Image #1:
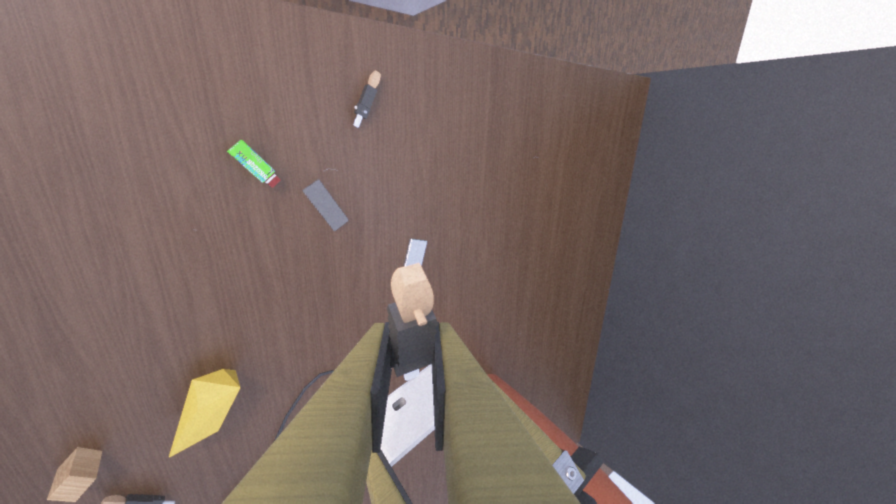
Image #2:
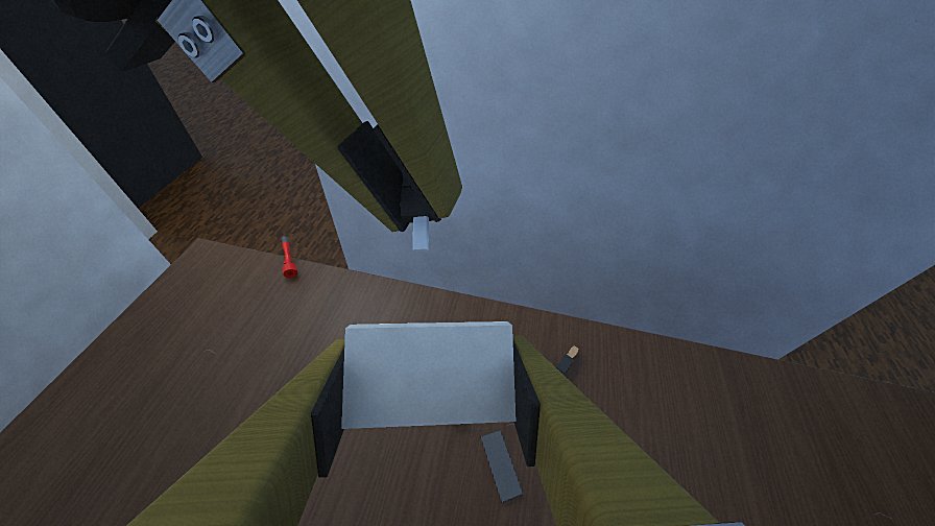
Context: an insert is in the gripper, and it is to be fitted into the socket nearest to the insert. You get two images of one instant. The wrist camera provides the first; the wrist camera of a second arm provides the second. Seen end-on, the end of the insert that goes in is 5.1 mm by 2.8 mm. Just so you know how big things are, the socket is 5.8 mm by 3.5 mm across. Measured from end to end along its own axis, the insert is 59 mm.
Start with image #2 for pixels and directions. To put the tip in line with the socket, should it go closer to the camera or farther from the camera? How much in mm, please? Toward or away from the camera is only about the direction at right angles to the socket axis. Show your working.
Image #2: tip at [420, 250], socket at [402, 323]
Image #1: tip at [411, 375], socket at [399, 403]
Let g be the gap along the axis, d the offset away from image #2's camera, and s the offset to the right in image #2
s ≈ 5.6 mm
In image #2 it looks 23.7 mm out along the axis: 1.0 g = 23.7
In image #1 it looks 3.3 mm across the axis (right is positive): -0.7 d + 0.71 s = 3.3
Solving: g = 23.7 mm, d = 1.0 mm
Final answer: 1.0 mm closer
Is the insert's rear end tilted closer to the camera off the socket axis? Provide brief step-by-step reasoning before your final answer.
Tip at [420, 250]
10 mm back along its center line: [421, 222]
If it were straight, that would be at [420, 221]
The difference has a component of 0.8 px farther from the camera
At about 0.83 px/mm, that's 0.8 / 0.83 = 1.0 mm
Its rear end leans asin(1.0 / 10) = 6° that way, so its tip points closer to the camera
Final answer: no
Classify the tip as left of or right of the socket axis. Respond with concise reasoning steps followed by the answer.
Tip at [420, 250], socket at [402, 323]
Gap along the axis ≈ 23.7 mm
Pushed straight in, it lands at [420, 323]
Its miss has a component of 18.0 px right
Scale that way ≈ 3.19 px/mm
Offset = 18.0 / 3.19 = 5.6 mm
Final answer: right
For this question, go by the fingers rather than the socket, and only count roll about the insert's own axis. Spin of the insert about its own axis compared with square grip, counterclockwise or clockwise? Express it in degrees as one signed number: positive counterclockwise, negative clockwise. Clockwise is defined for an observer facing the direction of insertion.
21
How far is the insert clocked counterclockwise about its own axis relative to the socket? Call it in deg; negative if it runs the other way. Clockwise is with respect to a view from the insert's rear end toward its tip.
-16
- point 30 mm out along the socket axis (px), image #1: [401, 383]
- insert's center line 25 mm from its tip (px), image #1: [411, 343]
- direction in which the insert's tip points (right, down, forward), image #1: [-0.08, 0.66, 0.75]
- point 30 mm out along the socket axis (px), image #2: [403, 230]
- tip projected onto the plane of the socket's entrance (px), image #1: [408, 392]
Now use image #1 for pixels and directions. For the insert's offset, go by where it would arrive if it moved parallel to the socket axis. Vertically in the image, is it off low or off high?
High
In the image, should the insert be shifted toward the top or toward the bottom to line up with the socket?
Toward the bottom
